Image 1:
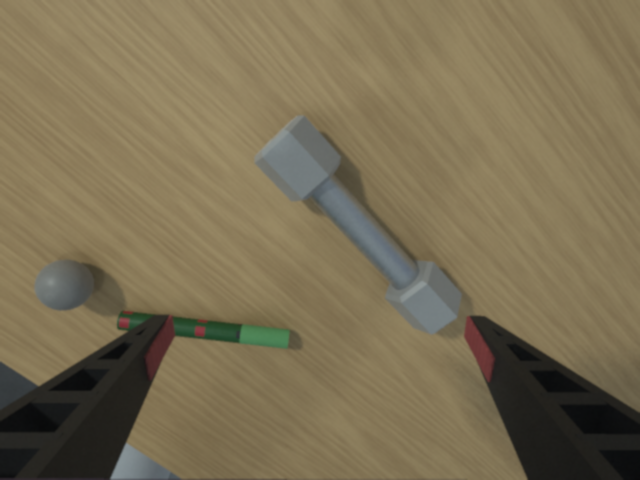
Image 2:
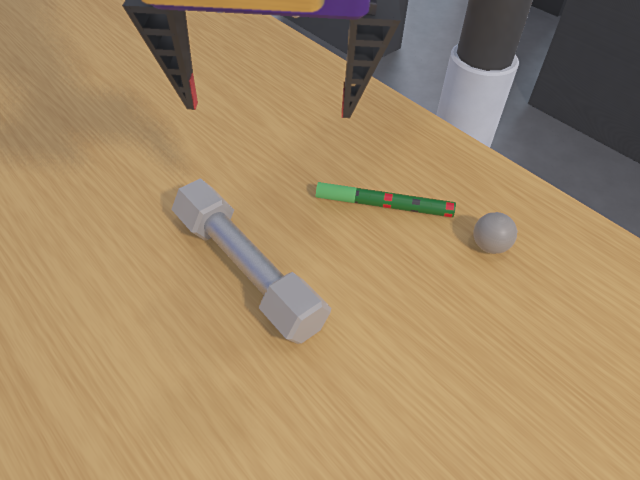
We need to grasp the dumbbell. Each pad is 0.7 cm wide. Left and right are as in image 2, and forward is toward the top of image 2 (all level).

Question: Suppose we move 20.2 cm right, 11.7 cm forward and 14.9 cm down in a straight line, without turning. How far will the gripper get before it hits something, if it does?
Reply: All the way
